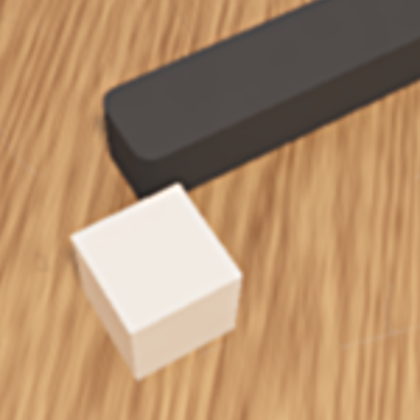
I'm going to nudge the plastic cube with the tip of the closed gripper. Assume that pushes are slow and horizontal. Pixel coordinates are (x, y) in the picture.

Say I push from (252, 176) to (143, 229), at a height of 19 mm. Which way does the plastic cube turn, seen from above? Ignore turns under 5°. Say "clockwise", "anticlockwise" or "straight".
anticlockwise

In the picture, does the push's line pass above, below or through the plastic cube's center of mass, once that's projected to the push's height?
Above it

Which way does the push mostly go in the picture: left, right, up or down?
left
